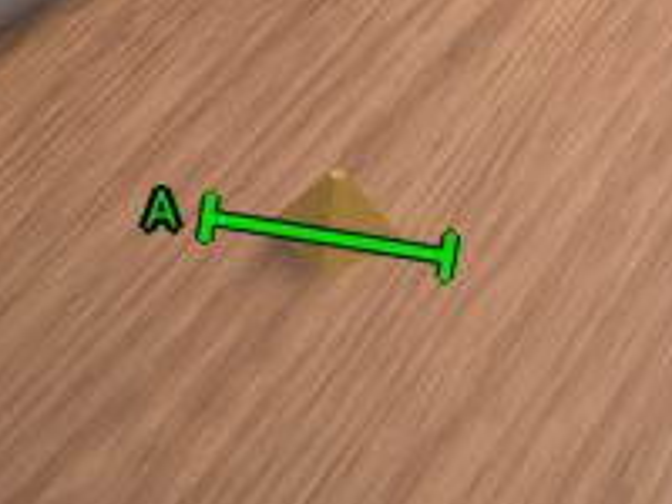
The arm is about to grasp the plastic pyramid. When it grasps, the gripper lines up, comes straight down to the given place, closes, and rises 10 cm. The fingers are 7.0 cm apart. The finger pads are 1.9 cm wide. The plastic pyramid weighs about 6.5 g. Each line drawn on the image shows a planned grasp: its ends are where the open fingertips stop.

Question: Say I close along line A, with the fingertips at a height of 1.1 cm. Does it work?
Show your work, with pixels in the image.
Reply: Open fingertips: (207, 217) and (447, 256)
Way in: clear.
The fingers overlap it by 0.8 cm from their tips.
They meet a corner or a slope.
That's too steep for friction to hold.
Answer: No
